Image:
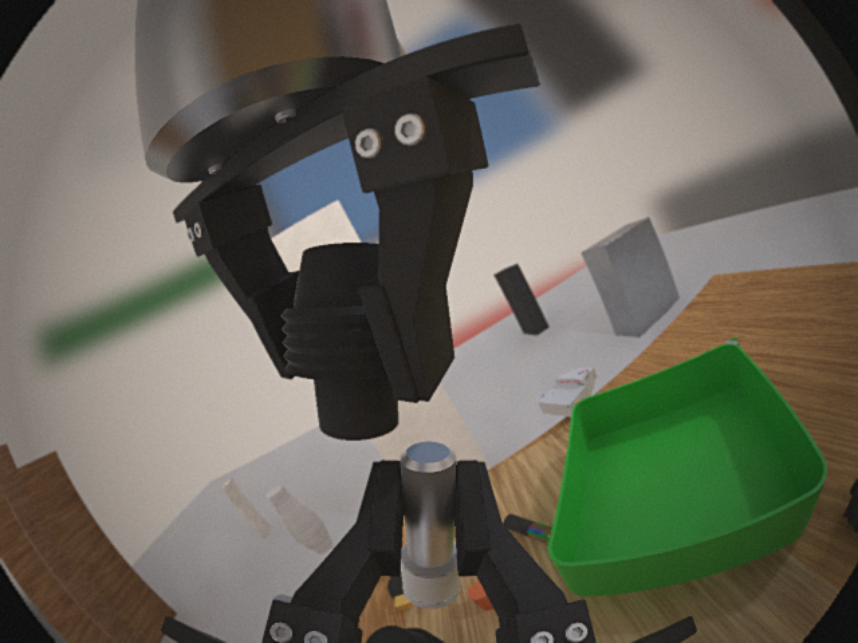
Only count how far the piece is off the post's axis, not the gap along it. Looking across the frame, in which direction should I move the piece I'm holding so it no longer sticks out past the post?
To the right.
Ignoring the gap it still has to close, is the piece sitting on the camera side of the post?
No
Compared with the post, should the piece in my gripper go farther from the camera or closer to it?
It should go closer to the camera.
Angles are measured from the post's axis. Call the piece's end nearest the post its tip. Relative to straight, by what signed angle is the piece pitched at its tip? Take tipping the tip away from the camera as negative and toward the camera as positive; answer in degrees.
+2.0°
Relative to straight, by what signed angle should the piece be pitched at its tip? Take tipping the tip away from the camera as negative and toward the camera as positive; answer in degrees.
-2.0°
